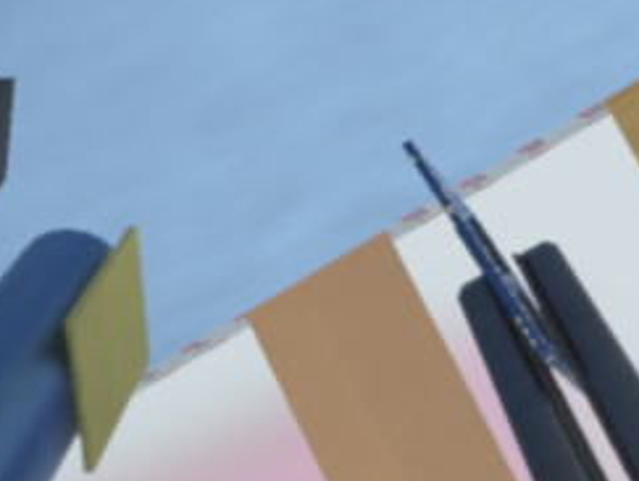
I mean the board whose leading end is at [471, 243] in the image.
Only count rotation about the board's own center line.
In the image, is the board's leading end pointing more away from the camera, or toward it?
toward
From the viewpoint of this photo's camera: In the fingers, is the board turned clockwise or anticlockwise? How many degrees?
6° anticlockwise
